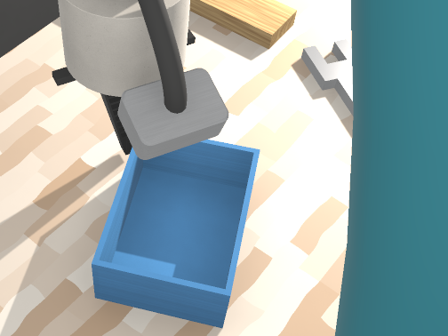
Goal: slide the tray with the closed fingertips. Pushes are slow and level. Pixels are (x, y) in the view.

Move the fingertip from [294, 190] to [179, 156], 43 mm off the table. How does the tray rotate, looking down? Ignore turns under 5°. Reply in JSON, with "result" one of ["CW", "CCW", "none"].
{"result": "CCW"}
